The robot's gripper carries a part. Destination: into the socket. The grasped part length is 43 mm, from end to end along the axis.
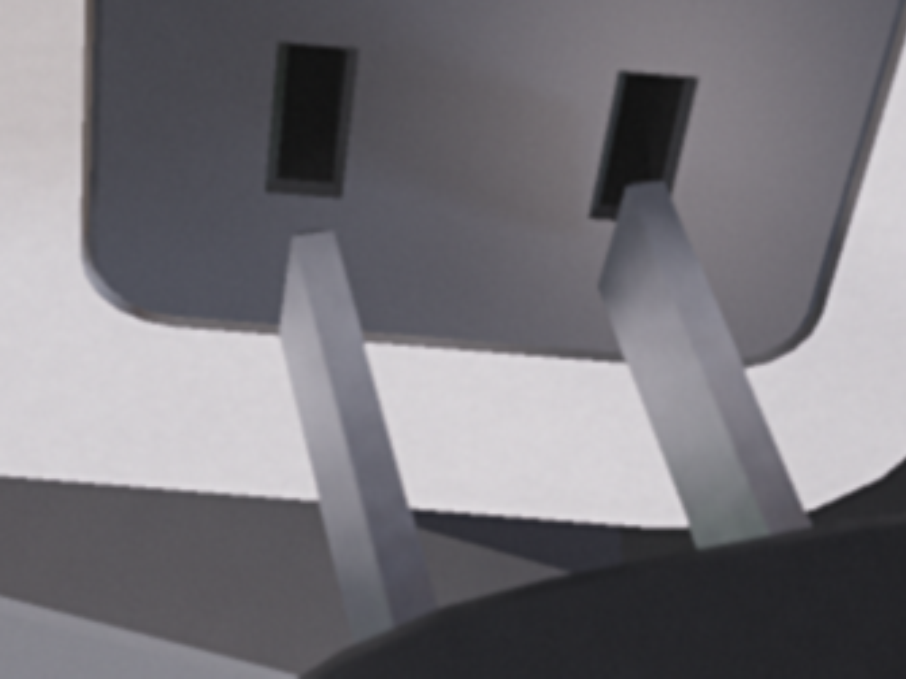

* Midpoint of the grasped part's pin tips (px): x=468, y=251
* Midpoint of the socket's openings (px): x=476, y=136
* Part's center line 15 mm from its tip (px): x=598, y=640
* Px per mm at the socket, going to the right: 26.3
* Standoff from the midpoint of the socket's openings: 3 mm
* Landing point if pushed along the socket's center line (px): x=466, y=185

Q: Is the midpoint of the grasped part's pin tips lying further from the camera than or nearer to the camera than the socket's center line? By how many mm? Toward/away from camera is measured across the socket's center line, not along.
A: Further, 3 mm

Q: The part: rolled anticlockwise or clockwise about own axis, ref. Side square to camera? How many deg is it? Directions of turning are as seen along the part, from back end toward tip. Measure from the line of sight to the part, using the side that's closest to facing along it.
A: Clockwise, 18°

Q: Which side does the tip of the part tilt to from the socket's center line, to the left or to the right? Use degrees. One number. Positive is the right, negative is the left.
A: -15

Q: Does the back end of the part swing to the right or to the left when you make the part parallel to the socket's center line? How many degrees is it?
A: Left, 15°

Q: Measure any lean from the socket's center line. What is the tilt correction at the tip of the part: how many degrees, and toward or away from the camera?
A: 10° away from the camera
